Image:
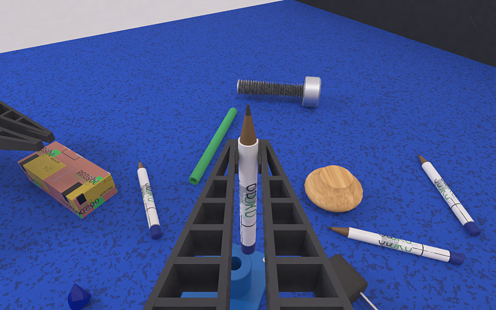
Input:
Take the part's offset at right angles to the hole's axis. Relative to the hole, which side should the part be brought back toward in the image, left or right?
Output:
Left
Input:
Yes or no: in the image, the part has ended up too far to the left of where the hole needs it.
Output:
No
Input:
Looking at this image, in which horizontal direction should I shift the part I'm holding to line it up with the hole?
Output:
To the left.
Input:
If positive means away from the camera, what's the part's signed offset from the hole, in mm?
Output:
-2 mm
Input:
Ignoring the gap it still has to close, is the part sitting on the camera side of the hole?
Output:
Yes
